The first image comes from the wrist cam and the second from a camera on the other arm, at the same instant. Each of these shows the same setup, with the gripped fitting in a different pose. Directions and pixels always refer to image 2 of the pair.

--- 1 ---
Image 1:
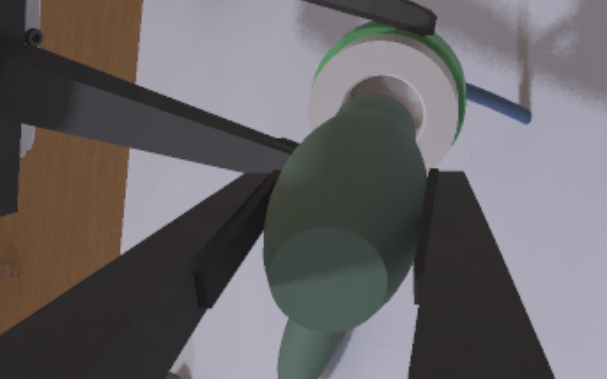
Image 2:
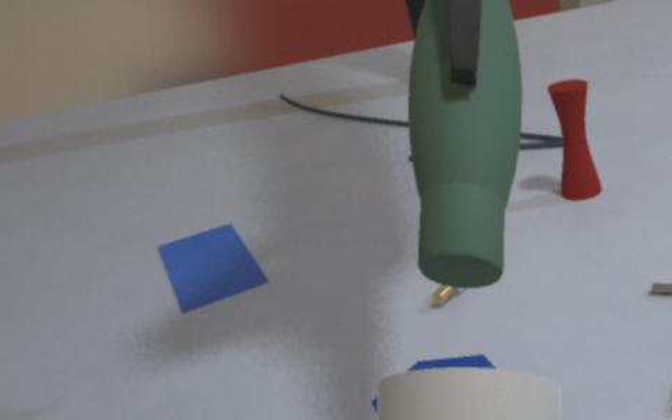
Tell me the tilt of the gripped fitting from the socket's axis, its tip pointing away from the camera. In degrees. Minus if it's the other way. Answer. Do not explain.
-2
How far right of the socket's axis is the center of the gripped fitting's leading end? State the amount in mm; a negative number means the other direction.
-1.9
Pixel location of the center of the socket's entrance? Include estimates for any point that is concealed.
(472, 389)
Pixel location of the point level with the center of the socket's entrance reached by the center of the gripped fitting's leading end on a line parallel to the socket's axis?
(460, 389)
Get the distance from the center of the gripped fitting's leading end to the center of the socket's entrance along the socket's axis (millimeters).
20.3 mm

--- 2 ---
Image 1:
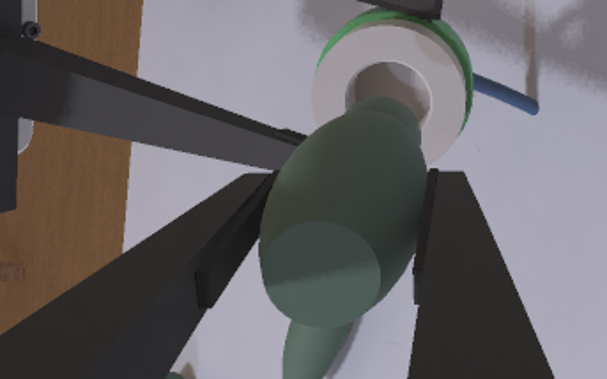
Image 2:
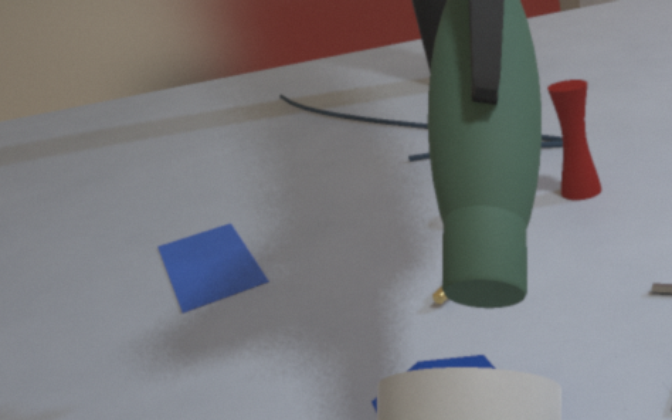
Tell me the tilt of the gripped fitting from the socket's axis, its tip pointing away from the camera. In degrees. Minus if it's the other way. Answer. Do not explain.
0
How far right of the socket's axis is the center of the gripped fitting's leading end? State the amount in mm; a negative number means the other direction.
2.1
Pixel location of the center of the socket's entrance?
(472, 389)
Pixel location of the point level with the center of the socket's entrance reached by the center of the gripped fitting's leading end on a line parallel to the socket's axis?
(484, 389)
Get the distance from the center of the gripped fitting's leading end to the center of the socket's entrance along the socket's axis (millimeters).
16.4 mm

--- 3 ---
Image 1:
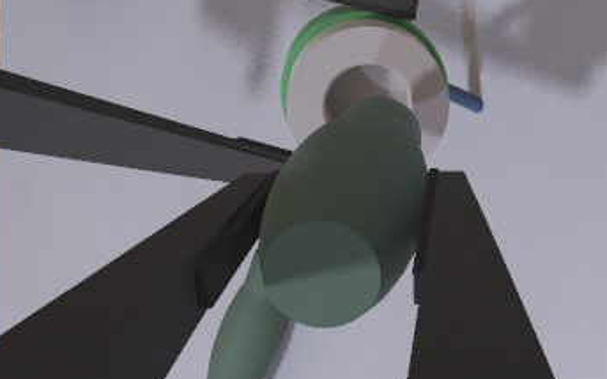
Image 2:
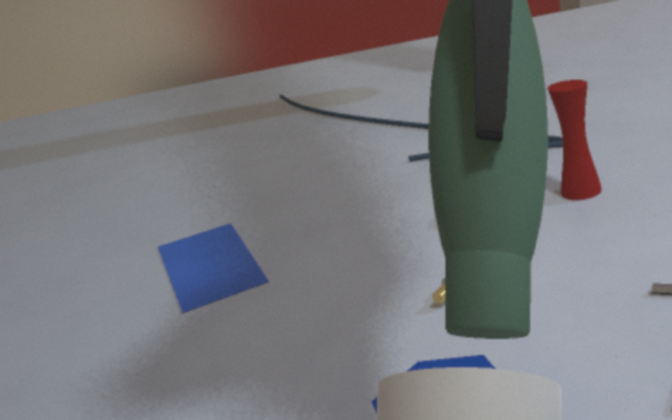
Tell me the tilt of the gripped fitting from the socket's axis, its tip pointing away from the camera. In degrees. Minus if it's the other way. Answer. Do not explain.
10
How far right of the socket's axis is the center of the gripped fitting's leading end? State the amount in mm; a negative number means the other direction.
2.6
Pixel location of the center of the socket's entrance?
(472, 389)
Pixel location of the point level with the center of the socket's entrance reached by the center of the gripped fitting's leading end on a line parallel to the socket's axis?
(488, 391)
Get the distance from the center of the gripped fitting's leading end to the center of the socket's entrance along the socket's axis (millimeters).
9.9 mm

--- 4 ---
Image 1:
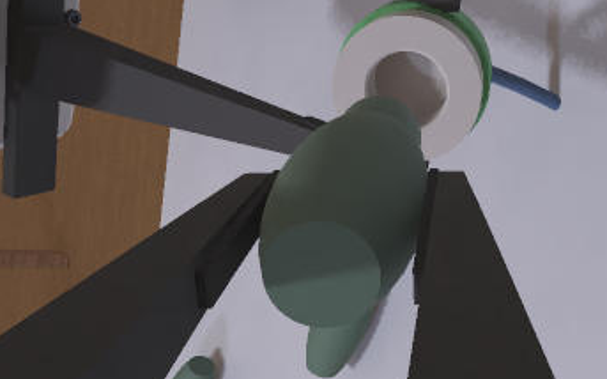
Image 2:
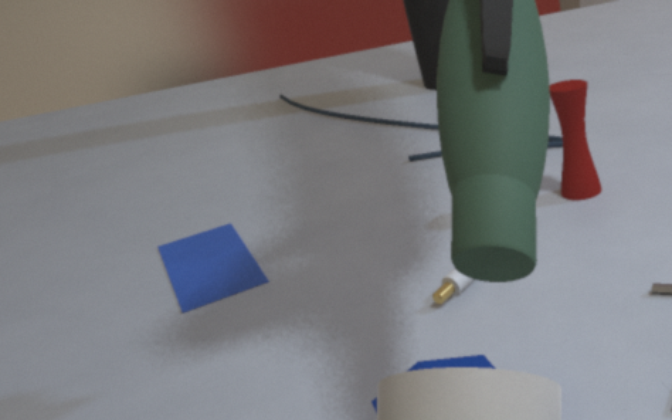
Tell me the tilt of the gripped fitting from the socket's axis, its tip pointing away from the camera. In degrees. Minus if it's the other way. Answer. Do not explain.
-3
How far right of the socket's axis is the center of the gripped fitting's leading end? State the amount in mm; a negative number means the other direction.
3.6
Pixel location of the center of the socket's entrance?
(472, 389)
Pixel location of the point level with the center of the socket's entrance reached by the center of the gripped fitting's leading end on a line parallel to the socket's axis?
(494, 387)
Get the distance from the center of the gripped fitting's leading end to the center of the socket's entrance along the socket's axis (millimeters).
20.9 mm

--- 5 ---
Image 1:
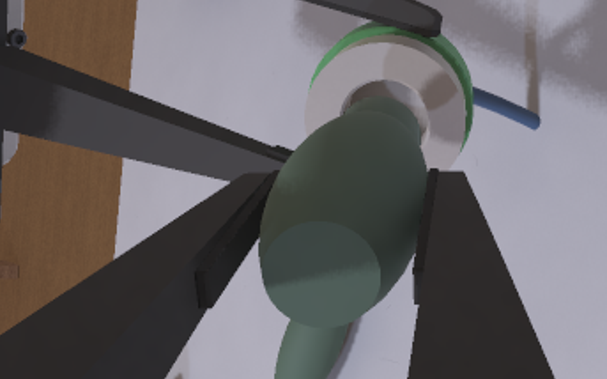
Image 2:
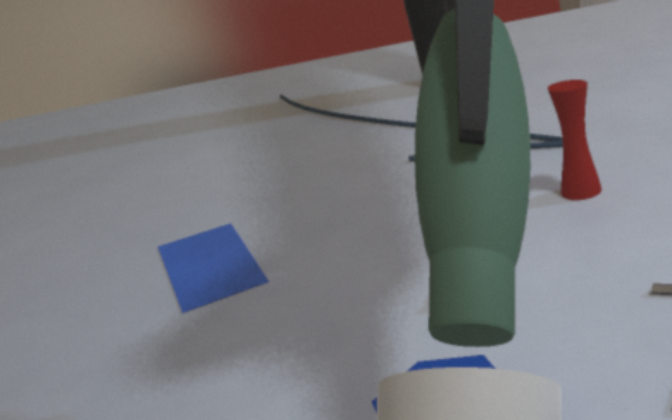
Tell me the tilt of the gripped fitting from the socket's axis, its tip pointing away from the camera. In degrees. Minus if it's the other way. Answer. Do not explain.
0
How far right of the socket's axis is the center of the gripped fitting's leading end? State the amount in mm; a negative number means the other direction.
0.0
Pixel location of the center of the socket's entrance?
(472, 389)
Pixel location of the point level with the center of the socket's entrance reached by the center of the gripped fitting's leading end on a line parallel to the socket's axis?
(472, 389)
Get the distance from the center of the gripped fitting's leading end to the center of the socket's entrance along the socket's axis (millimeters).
9.1 mm
